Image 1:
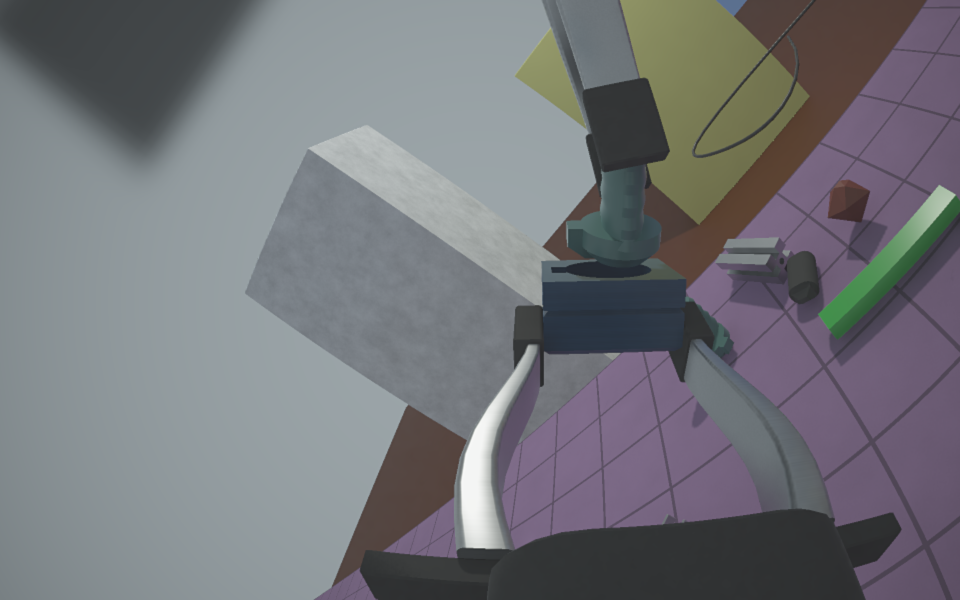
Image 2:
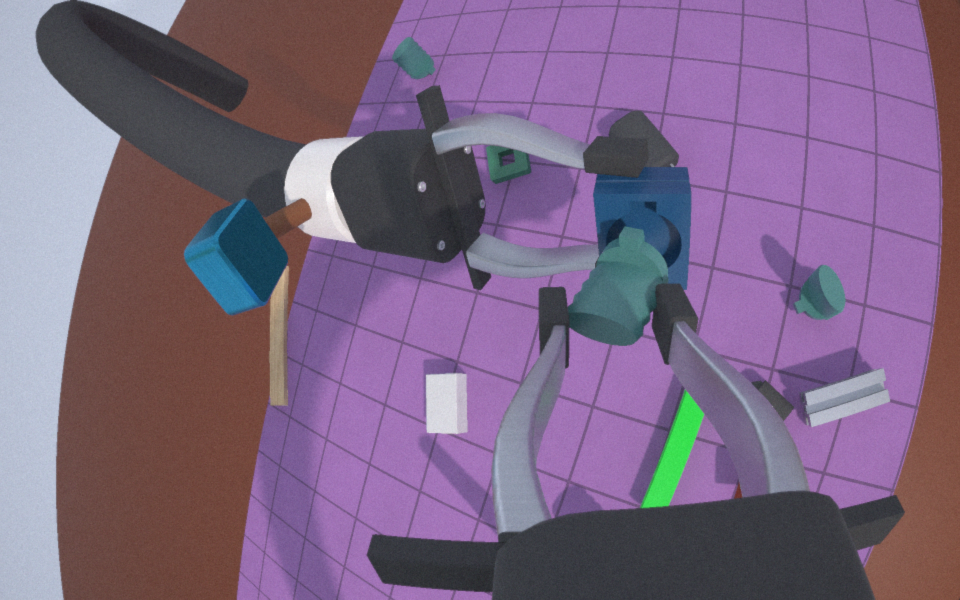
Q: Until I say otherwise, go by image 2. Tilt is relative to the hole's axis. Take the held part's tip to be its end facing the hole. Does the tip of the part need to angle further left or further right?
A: Further left

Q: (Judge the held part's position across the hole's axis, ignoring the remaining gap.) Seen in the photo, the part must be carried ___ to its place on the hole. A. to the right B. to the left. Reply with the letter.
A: A

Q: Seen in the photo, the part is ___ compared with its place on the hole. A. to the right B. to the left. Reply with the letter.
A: B

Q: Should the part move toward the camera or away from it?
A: toward
